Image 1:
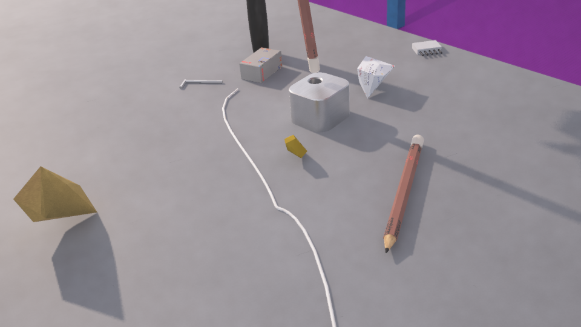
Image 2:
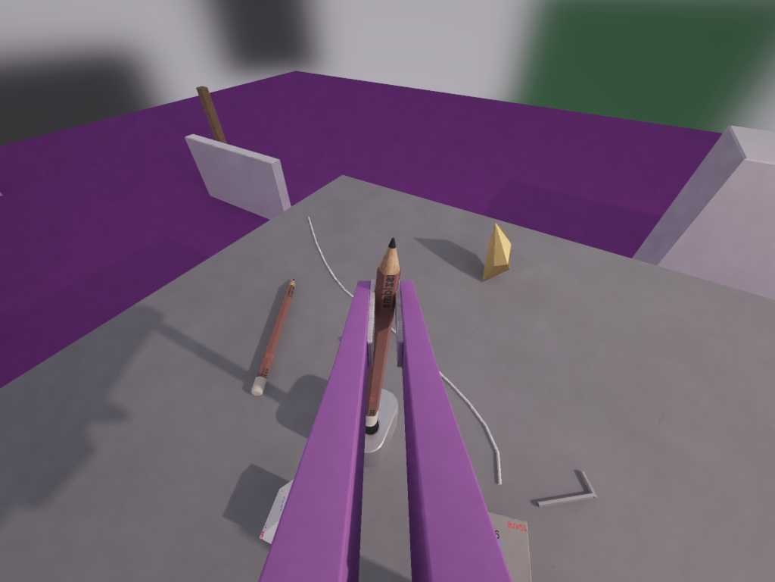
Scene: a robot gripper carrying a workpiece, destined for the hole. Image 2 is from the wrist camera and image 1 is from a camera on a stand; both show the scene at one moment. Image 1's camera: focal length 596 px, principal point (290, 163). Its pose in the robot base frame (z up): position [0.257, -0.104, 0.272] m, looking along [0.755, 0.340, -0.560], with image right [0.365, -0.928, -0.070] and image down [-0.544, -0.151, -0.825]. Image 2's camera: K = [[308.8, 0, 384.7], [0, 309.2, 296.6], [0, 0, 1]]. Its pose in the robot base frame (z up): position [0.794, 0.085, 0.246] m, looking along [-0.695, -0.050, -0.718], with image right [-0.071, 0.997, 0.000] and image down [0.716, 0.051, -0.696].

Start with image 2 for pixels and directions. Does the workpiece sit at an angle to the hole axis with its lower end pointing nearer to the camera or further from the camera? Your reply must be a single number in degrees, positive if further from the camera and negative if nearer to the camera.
-2
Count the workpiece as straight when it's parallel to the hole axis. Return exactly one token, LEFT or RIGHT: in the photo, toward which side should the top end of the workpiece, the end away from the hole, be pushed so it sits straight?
LEFT
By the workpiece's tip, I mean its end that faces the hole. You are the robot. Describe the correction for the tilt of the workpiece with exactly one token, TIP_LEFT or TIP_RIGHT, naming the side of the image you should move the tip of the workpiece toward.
TIP_RIGHT
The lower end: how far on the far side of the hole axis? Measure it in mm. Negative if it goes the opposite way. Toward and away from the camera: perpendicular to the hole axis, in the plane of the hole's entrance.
0
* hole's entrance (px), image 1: (315, 80)
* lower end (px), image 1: (315, 70)
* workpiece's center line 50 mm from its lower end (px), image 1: (306, 17)
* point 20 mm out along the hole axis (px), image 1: (314, 59)
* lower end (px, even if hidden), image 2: (369, 420)
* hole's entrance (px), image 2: (370, 425)
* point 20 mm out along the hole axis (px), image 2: (369, 412)
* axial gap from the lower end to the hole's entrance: 9 mm
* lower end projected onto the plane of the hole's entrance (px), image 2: (370, 425)
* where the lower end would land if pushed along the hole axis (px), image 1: (315, 80)
